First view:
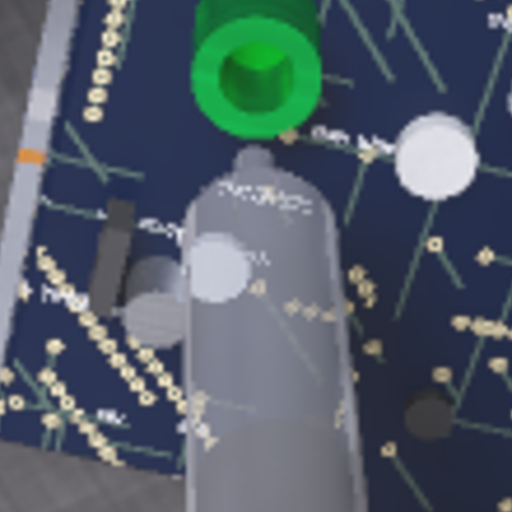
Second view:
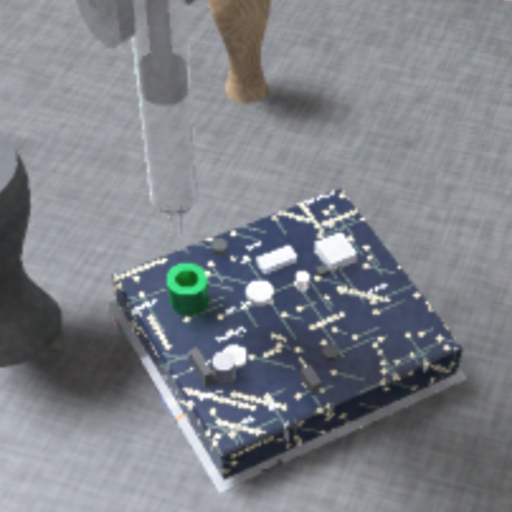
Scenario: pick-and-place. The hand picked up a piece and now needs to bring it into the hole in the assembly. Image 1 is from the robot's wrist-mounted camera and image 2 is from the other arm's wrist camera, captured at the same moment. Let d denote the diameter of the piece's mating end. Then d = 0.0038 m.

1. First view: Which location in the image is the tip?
(254, 162)

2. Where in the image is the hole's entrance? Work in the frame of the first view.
(257, 78)

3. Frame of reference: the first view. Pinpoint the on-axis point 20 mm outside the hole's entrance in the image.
(256, 197)

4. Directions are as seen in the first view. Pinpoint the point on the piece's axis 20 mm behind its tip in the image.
(263, 298)

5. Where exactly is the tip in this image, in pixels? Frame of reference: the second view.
(177, 231)

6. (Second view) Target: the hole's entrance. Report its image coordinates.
(186, 278)

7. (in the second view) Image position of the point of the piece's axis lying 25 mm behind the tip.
(170, 154)

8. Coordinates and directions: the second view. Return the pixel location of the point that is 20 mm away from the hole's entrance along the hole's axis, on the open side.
(180, 226)

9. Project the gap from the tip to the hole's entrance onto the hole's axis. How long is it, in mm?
17.2 mm

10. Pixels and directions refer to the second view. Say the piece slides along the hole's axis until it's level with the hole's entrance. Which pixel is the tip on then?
(182, 275)

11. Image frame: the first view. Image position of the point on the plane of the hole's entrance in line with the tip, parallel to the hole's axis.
(255, 62)

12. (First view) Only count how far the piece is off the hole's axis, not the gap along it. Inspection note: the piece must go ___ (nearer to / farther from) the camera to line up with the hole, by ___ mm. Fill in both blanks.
Farther from, 1.5 mm

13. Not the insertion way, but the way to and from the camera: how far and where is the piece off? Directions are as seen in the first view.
1.5 mm too close to the camera

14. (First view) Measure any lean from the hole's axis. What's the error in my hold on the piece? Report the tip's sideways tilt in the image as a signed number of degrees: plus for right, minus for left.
-2.1°

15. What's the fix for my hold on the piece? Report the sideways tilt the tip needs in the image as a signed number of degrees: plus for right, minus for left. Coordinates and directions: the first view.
2.1°
